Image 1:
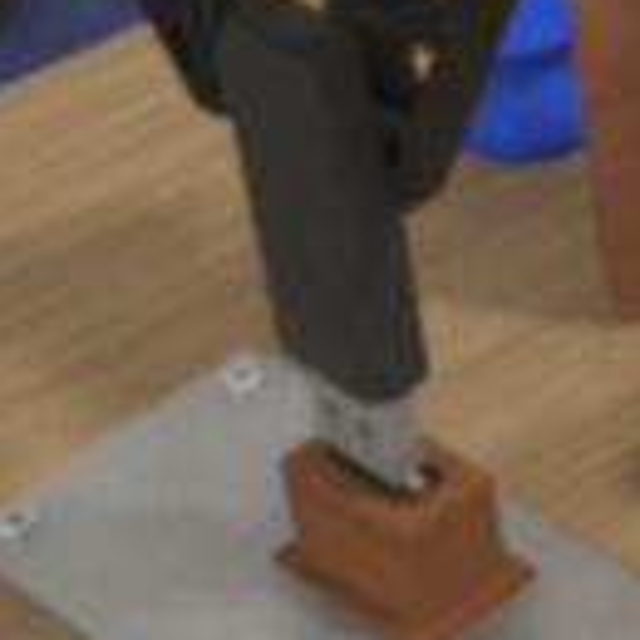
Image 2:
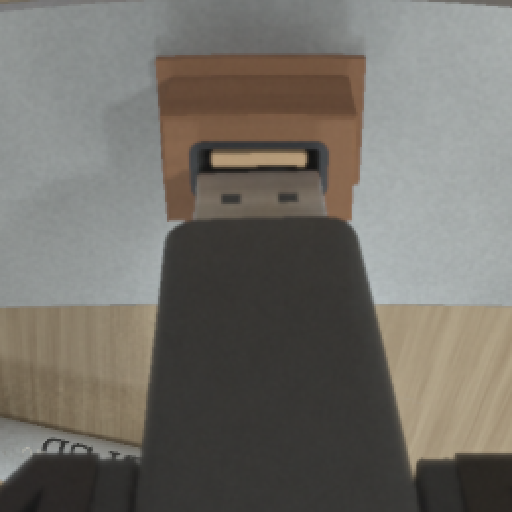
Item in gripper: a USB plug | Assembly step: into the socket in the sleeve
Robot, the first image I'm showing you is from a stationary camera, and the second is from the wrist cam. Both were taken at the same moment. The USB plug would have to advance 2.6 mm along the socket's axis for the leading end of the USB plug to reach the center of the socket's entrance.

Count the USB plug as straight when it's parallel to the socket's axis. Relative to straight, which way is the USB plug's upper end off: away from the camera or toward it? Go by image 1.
Its upper end is off toward the camera.
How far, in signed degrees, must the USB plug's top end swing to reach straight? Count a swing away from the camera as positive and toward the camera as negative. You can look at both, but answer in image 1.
+3°
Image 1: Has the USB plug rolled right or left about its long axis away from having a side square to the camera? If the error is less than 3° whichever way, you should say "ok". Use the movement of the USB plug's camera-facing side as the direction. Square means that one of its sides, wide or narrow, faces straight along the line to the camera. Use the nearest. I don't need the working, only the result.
Right
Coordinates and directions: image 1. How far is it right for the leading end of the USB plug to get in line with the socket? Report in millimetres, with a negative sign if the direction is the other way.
0.8
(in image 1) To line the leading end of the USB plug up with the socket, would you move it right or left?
Right
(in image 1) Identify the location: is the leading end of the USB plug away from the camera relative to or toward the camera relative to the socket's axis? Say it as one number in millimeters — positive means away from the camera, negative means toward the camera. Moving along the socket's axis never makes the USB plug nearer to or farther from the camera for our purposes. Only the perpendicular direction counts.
-0.6
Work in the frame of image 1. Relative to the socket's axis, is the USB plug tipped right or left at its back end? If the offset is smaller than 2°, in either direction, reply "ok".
ok
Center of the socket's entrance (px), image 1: [383, 464]
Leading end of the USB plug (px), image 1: [372, 450]
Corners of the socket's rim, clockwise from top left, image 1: [325, 452], [361, 428], [442, 476], [405, 501]
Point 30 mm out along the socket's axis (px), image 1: [336, 225]
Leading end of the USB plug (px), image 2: [258, 190]
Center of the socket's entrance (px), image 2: [258, 170]
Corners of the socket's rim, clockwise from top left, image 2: [196, 149], [320, 148], [319, 192], [199, 192]
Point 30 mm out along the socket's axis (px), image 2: [251, 350]
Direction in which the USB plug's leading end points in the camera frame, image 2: [-0.04, -0.67, 0.74]
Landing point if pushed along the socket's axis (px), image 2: [258, 179]
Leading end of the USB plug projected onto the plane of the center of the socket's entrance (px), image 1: [376, 469]
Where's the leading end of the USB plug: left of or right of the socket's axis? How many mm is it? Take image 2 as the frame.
0.0 mm
